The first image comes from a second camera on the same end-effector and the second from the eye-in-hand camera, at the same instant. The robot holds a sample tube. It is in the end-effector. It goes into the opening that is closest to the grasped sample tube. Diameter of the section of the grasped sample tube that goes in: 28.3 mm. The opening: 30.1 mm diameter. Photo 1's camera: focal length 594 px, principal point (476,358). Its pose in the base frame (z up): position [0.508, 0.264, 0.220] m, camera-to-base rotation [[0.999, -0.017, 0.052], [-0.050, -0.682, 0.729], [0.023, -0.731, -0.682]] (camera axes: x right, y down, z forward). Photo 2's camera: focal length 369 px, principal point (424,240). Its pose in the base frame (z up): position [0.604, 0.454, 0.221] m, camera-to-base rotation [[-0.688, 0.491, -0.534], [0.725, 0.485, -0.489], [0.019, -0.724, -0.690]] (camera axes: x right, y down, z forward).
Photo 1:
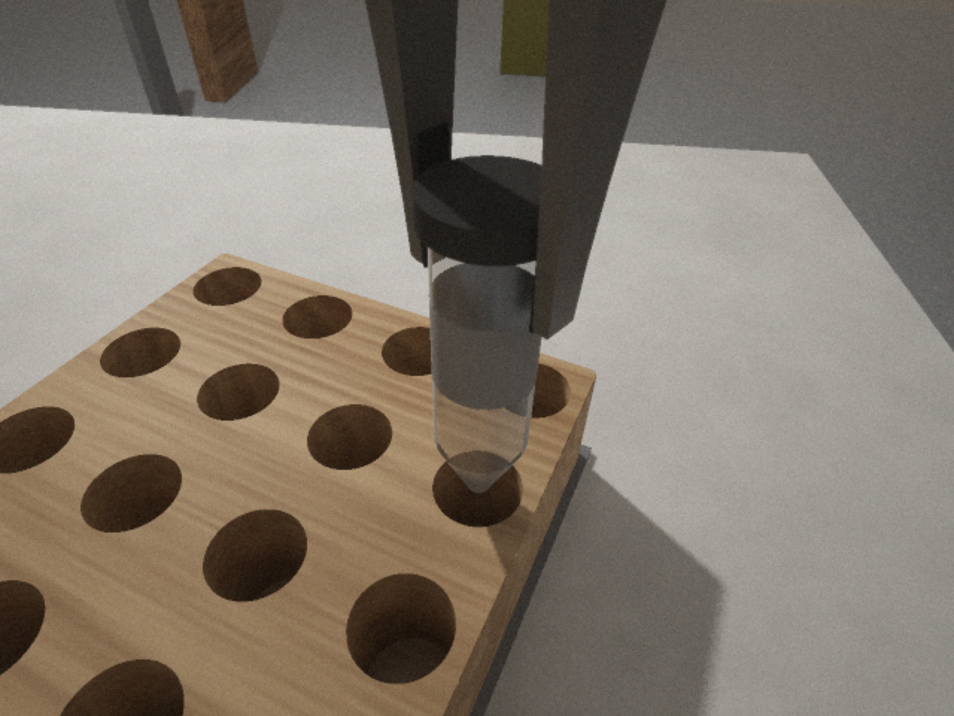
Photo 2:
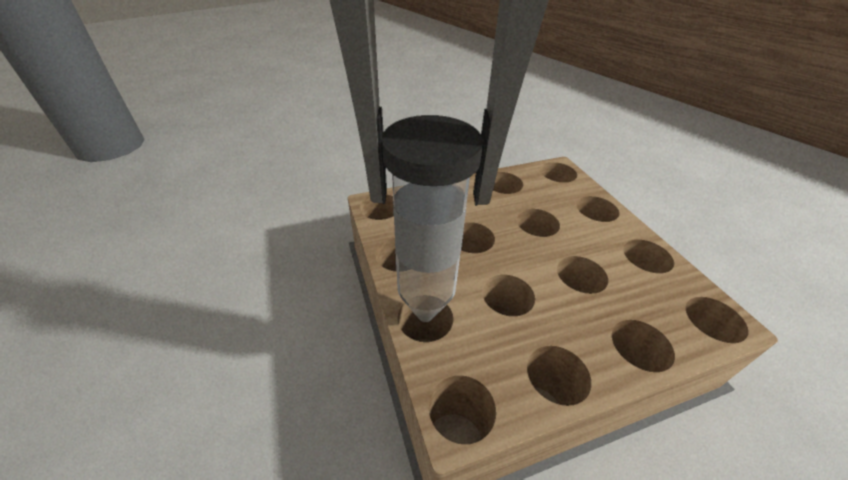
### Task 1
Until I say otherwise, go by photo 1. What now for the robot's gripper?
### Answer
It's lined up and straight, so push it straight in.

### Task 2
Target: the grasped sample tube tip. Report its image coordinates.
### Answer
(478,484)

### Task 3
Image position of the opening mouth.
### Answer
(477,486)

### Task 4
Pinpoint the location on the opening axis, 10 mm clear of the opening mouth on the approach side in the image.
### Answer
(478,468)

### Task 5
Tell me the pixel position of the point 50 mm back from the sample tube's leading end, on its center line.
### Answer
(484,375)

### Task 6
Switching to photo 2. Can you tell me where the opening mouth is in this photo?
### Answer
(425,317)

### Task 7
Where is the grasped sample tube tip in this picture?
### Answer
(425,316)

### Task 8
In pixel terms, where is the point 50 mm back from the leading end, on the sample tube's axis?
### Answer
(427,250)

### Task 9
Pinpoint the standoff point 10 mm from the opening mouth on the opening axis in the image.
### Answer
(425,306)

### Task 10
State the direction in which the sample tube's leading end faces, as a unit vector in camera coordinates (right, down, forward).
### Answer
[-0.02, 0.72, 0.70]

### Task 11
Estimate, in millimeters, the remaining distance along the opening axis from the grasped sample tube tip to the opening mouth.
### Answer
1 mm

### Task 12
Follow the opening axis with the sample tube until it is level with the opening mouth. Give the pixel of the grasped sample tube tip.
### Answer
(425,317)

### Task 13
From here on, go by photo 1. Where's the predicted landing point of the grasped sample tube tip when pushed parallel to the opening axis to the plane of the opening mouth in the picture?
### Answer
(478,486)

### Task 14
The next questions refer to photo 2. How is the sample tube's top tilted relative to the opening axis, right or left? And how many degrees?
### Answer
Right, 0.1°
